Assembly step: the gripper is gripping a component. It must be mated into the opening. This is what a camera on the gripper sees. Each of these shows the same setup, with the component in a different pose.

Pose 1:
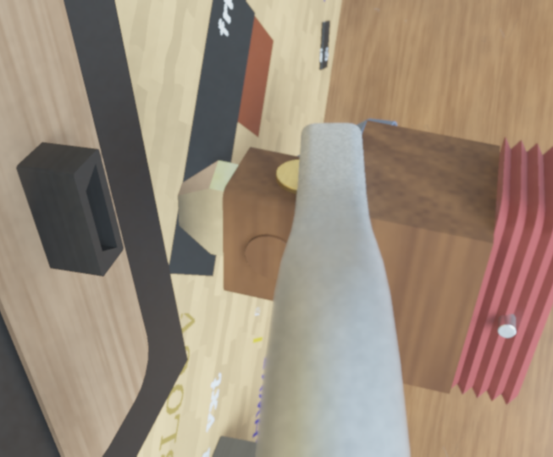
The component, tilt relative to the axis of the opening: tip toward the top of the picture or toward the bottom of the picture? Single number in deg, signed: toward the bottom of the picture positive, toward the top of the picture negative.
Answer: -4
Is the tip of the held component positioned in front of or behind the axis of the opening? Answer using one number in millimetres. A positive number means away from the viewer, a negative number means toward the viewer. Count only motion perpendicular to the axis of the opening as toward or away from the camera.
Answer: -10.2
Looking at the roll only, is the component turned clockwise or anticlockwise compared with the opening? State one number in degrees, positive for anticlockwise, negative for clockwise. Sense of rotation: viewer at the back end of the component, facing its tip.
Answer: -1

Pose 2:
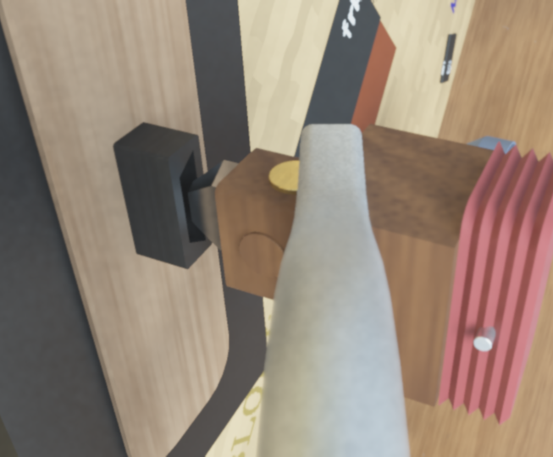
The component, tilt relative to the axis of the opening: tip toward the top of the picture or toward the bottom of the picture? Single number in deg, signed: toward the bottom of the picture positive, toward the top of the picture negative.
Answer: 0
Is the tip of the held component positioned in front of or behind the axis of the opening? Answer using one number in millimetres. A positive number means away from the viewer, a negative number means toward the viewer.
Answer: 0.0
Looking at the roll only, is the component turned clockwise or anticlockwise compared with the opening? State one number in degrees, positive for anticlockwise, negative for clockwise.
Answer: 0
